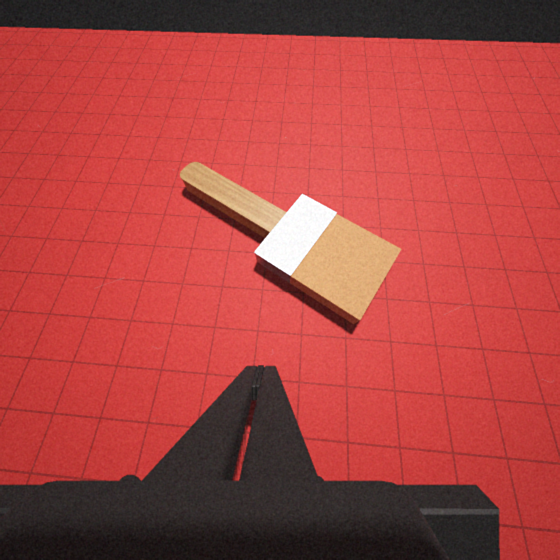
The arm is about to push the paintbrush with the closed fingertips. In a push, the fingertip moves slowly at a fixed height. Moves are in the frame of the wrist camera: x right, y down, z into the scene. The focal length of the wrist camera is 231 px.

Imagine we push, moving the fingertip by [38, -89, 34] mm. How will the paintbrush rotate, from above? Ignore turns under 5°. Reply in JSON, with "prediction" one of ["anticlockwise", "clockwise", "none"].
{"prediction": "anticlockwise"}

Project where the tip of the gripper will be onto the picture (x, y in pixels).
[321, 219]

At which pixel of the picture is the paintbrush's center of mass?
[291, 234]
